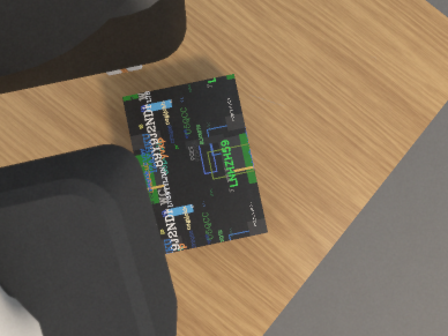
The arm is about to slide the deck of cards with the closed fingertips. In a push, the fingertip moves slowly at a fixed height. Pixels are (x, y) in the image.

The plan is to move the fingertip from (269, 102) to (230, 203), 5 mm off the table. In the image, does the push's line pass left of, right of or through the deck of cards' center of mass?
Right of it

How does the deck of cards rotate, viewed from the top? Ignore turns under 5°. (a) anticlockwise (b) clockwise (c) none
b
